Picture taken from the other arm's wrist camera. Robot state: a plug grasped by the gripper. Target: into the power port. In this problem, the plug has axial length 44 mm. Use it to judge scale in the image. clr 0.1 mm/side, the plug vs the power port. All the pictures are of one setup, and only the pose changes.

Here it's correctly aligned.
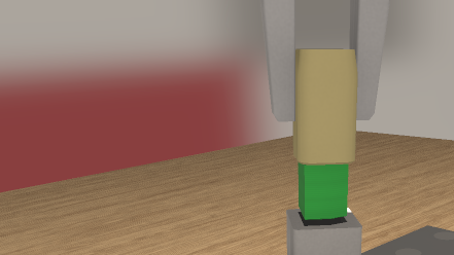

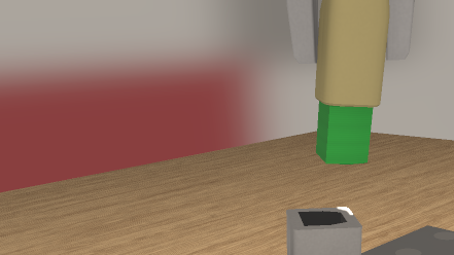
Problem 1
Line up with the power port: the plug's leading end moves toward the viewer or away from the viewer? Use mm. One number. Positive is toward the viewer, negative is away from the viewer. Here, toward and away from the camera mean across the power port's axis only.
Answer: 3
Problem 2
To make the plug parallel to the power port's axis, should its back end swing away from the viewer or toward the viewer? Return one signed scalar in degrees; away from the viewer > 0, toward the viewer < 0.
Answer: 1.3
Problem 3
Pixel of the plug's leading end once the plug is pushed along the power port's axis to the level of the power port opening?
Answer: (340, 214)
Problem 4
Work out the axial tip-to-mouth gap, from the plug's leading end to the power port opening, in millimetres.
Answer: 17

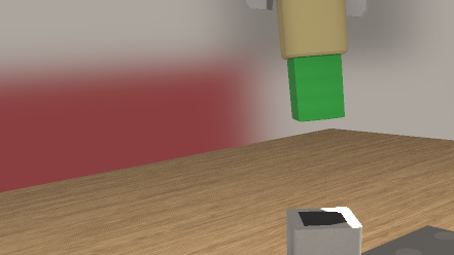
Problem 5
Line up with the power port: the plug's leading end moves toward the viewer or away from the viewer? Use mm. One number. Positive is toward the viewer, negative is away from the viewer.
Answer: -2
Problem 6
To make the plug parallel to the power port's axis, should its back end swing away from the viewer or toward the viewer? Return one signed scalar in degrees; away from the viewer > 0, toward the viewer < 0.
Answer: -2.7
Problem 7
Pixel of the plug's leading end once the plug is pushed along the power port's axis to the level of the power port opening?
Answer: (317, 219)
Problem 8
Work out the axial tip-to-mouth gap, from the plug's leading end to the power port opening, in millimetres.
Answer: 28

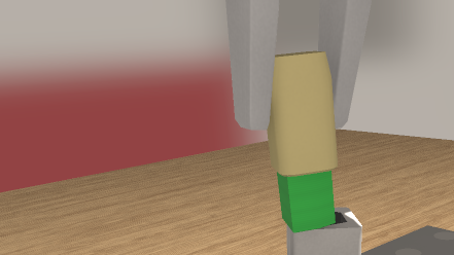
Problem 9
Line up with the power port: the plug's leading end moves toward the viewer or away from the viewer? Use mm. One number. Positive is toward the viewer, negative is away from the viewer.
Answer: -7
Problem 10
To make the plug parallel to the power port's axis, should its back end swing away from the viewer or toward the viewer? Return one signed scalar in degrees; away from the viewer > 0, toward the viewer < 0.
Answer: 1.4
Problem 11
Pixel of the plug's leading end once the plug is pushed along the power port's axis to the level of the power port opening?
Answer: (309, 224)
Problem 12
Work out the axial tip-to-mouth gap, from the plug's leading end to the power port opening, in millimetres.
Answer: 1

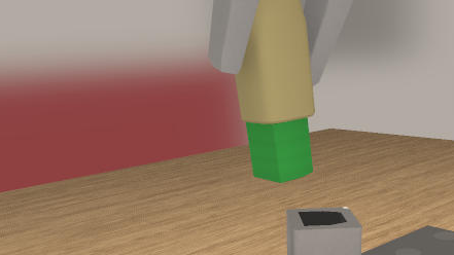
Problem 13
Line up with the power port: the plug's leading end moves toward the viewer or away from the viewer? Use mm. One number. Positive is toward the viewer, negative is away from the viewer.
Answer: -1
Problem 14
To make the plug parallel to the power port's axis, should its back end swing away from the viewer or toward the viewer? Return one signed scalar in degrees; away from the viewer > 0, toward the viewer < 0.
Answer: 0.6
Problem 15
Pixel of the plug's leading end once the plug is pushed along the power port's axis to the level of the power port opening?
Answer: (286, 219)
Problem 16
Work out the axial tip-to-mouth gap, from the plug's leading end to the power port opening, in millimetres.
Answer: 13
